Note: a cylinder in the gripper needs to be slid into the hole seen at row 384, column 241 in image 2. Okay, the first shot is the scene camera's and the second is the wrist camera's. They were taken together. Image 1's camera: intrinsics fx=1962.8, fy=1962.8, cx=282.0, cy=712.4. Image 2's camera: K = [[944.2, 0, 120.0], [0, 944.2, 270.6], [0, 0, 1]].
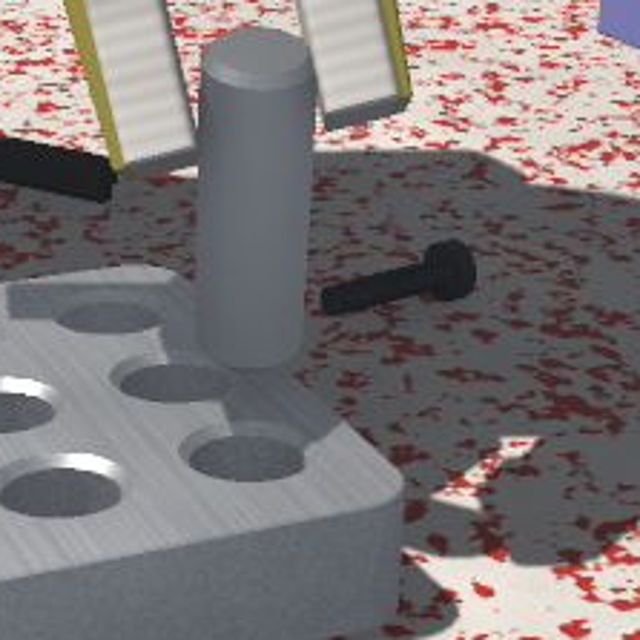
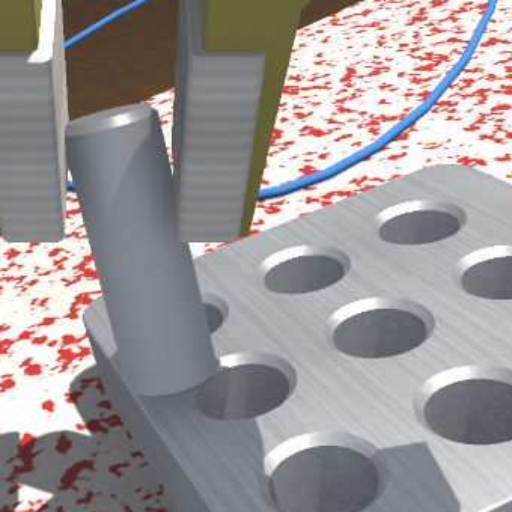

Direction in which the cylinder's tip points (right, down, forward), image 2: [0.24, 0.94, 0.26]
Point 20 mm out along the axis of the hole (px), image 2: (219,287)
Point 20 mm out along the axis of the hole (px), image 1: (172,248)
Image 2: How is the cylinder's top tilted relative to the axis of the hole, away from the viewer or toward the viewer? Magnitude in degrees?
12.5 degrees away
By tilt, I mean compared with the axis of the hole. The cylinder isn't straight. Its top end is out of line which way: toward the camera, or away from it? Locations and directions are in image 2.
away
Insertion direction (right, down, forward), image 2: [0.24, 0.85, 0.46]
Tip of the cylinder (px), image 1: (248,345)
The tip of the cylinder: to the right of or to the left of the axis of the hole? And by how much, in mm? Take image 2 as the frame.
11.3 mm left
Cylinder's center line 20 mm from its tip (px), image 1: (252,229)
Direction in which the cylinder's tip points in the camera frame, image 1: [-0.05, 0.70, 0.72]
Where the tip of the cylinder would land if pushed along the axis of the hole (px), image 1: (247,371)
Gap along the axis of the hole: 4.2 mm
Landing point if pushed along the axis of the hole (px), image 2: (178,401)
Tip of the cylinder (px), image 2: (173,382)
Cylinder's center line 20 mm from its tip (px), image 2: (146,274)
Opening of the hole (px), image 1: (174,376)
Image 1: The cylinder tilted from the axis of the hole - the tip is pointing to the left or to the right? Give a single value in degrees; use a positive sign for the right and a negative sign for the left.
-1.1
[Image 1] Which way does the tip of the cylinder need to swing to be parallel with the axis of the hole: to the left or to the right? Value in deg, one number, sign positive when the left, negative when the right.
-1.1
